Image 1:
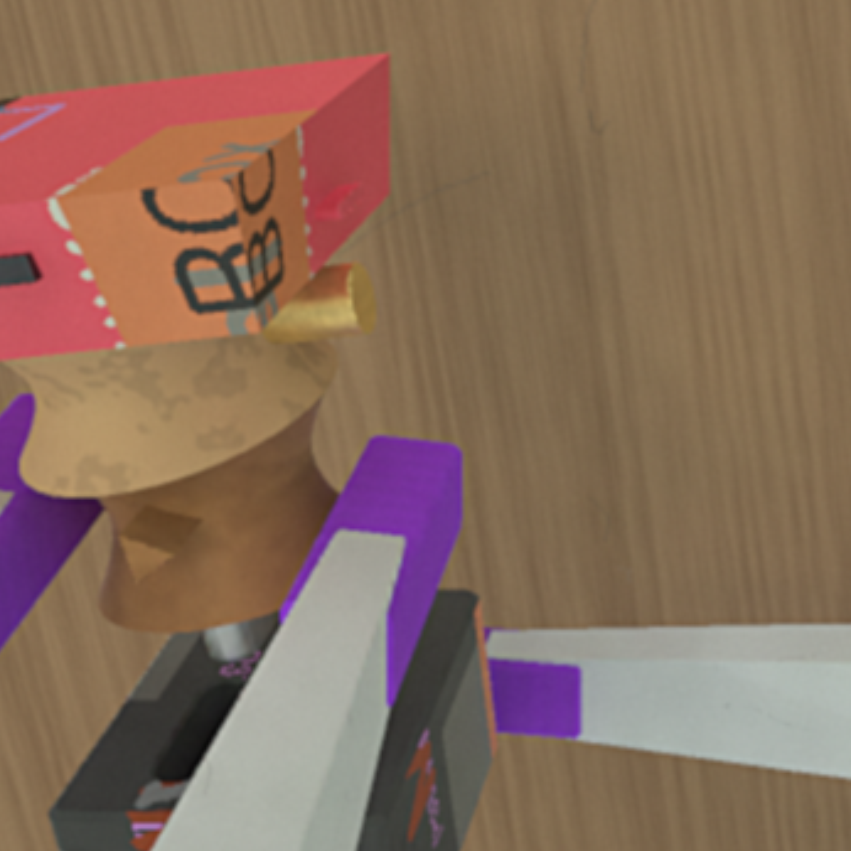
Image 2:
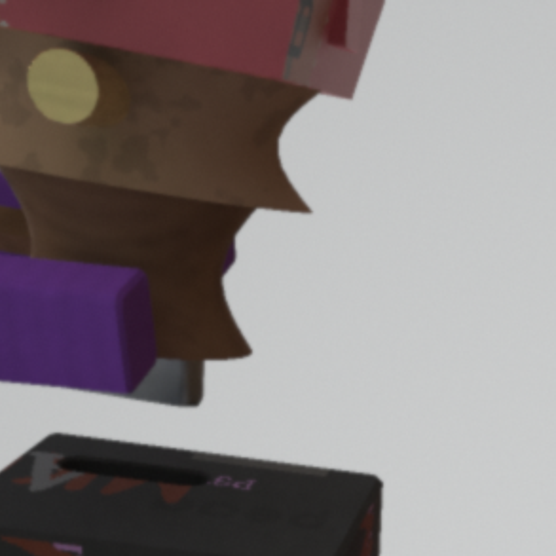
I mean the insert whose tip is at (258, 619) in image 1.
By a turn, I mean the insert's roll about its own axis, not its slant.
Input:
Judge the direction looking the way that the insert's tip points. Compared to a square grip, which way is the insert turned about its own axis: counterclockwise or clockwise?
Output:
clockwise

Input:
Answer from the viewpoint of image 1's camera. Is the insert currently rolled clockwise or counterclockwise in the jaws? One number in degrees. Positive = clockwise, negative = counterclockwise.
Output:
2

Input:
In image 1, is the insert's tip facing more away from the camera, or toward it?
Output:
away

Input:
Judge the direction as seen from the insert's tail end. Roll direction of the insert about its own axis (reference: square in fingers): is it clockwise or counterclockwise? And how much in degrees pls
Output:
clockwise, 2°

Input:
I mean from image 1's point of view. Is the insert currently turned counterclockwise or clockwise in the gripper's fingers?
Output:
clockwise
